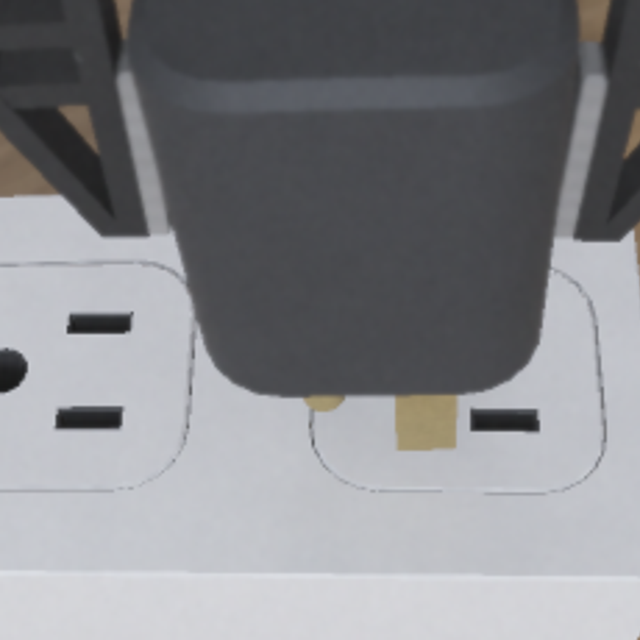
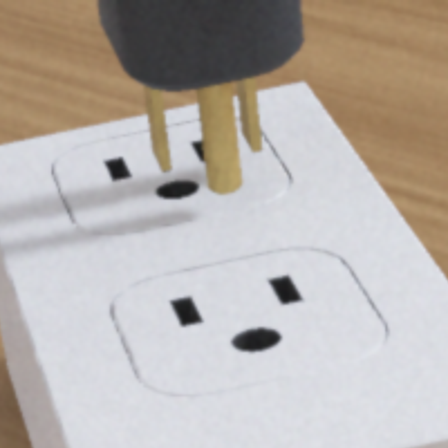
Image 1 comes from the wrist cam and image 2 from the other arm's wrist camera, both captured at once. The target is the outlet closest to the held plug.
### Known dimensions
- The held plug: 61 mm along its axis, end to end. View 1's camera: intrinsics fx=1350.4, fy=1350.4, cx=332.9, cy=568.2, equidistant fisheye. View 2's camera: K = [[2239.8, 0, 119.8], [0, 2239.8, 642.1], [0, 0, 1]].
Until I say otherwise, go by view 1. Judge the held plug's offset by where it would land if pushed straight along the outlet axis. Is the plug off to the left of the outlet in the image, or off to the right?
It's off to the left.
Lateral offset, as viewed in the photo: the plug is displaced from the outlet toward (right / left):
Left
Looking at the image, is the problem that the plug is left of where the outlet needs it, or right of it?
It's left of it.
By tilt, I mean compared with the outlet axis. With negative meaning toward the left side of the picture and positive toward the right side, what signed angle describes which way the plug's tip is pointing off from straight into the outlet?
+3°
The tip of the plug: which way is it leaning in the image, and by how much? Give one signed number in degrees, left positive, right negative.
-3°
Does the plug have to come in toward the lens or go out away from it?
out
